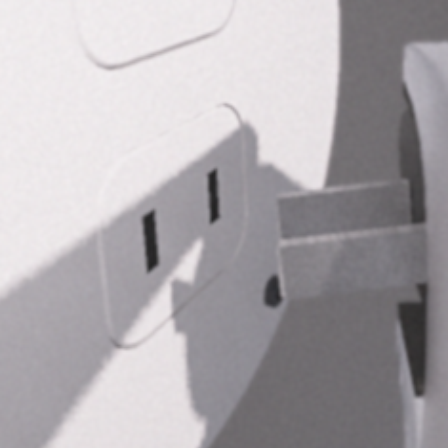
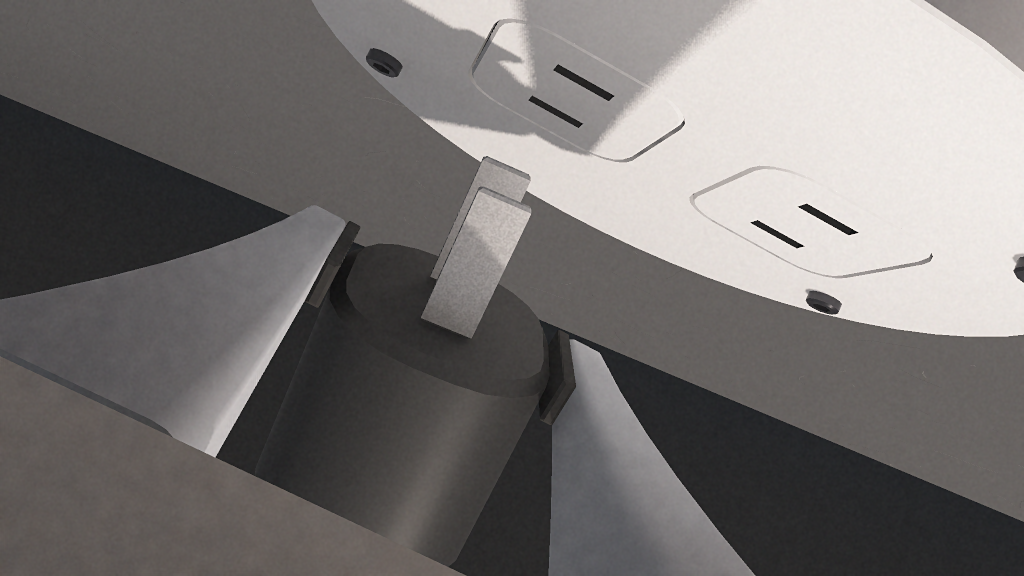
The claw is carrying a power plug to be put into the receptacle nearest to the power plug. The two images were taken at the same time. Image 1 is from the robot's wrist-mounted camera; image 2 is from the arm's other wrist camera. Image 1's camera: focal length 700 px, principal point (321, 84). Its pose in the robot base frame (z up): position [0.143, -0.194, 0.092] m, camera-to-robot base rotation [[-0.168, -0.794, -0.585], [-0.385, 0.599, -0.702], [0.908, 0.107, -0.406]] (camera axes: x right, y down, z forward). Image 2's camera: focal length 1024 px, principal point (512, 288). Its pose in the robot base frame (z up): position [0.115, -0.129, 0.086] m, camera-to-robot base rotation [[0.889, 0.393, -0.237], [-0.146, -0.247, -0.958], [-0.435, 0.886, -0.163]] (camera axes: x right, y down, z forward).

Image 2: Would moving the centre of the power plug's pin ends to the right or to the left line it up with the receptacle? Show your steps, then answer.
Tip at (507, 180), receptacle at (568, 98)
Gap along the axis ≈ 11.6 mm
Pushed straight in, it lands at (550, 94)
Its miss has a component of 17.9 px to the left
Scale that way ≈ 8.63 px/mm
Offset = 17.9 / 8.63 = 2.1 mm
Answer: right
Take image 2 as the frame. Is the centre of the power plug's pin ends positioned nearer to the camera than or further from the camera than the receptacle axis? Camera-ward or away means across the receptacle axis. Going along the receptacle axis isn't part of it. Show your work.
Image 2: tip at (507, 180), receptacle at (568, 98)
Image 1: tip at (277, 243), receptacle at (184, 217)
Let g be the gap along the axis, d the offset away from image 2's camera, and s the offset to the right in image 2
s ≈ -2.1 mm
In image 2 it looks 11.5 mm out along the axis: 0.94 g + 0.34 d = 11.5
In image 1 it looks 0.5 mm across the axis (down is positive): -0.61 d - 0.79 s = 0.5
Solving: g = 11.5 mm, d = 1.9 mm
Answer: further
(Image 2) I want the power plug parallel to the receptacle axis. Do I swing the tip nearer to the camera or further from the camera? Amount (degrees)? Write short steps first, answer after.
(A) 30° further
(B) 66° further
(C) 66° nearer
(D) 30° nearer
If it were straight, the power plug would be seen about 75° from end-on
It's seen about 105° from end-on
Its tail end leans 105 - 75 = 30° further from the camera, so its tip points nearer to the camera
Answer: A
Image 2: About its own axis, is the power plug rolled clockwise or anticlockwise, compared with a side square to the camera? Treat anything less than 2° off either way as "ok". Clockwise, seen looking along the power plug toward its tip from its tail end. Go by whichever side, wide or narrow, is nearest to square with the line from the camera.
clockwise
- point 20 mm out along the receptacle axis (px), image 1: (337, 251)
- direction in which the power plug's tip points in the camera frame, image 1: [-0.99, 0.11, -0.06]
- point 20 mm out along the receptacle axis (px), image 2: (492, 251)
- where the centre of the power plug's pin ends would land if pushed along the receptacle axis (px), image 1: (194, 224)
